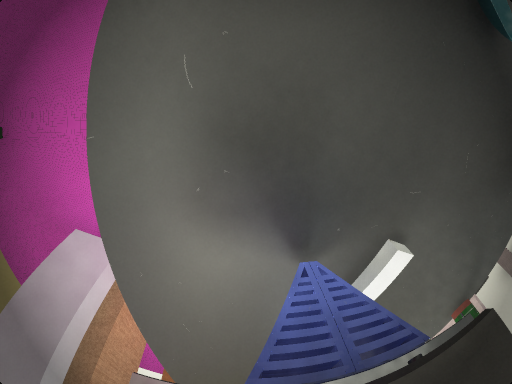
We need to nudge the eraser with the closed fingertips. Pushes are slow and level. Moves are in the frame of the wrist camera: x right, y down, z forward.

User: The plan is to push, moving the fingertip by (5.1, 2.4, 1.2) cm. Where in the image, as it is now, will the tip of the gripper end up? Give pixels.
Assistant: (371, 285)

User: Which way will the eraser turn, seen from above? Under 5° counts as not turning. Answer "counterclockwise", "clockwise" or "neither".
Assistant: counterclockwise
